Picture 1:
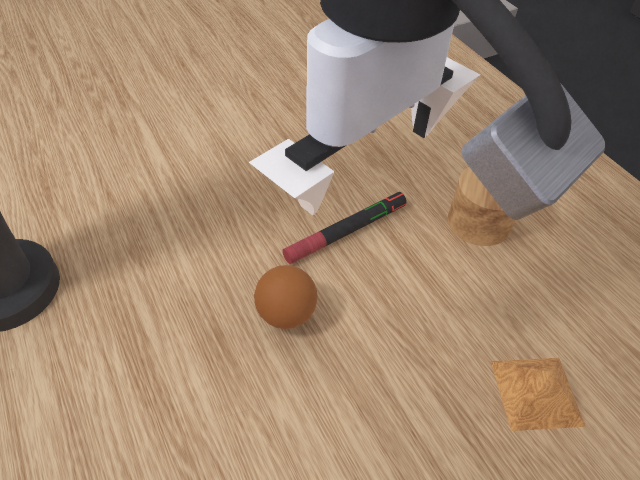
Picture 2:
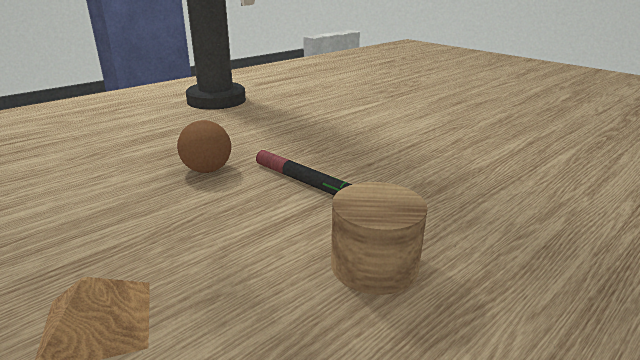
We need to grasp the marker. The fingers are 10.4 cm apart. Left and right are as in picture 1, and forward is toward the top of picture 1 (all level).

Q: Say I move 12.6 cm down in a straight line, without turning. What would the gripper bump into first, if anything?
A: Nothing
